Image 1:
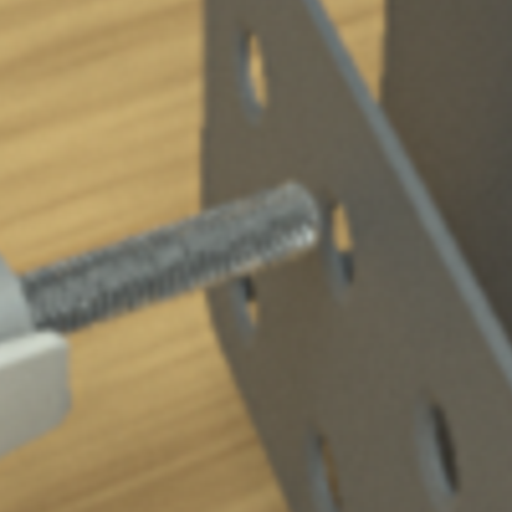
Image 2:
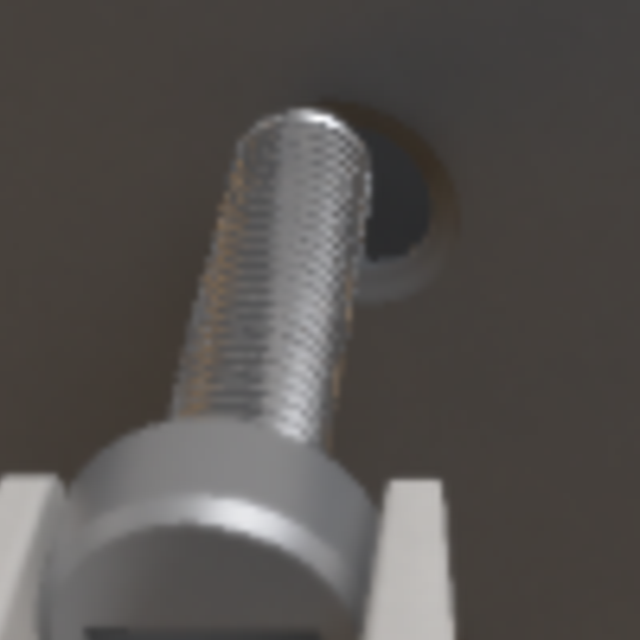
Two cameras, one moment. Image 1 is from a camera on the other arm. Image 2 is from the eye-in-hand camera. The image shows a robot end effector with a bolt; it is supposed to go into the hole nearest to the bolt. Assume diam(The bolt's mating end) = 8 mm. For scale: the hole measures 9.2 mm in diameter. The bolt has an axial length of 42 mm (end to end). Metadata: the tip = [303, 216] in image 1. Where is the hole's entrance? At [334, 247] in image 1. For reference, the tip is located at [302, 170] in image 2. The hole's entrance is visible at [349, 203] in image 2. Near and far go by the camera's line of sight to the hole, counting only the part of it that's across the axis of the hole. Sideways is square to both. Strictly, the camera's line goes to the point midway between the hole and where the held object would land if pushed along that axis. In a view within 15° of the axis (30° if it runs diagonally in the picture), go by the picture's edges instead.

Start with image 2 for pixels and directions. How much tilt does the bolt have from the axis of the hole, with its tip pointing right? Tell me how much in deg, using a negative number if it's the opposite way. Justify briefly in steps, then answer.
Tip at [302, 170]
30 mm back along its center line: [235, 491]
If it were straight, that would be at [90, 472]
The difference has a component of 130.7 px right
At about 21.39 px/mm, that's 130.7 / 21.39 = 6.1 mm
Its tail end leans asin(6.1 / 30) = 12° that way, so its tip points left
=> -12
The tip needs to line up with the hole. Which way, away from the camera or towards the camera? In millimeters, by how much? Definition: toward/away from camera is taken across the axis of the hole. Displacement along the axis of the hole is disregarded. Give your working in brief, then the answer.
Image 2: tip at [302, 170], hole at [349, 203]
Image 1: tip at [303, 216], hole at [334, 247]
Let g be the gap along the axis, d the offset away from image 2's camera, and s the offset to the right in image 2
s ≈ -3.2 mm
In image 2 it looks -0.1 mm out along the axis: 0.58 g + 0.82 d + 0.01 s = -0.1
In image 1 it looks 2.6 mm out along the axis: 0.97 g + 0.25 d - 0.08 s = 2.6
Solving: g = 3.0 mm, d = -2.2 mm
=> 2.2 mm away
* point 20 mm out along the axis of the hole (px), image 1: [152, 276]
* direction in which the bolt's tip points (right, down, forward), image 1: [0.89, -0.28, 0.36]
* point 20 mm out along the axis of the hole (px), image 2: [223, 392]
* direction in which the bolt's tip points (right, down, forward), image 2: [0.05, -0.55, 0.84]
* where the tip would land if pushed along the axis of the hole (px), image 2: [321, 144]
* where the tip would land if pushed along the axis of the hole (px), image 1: [331, 212]
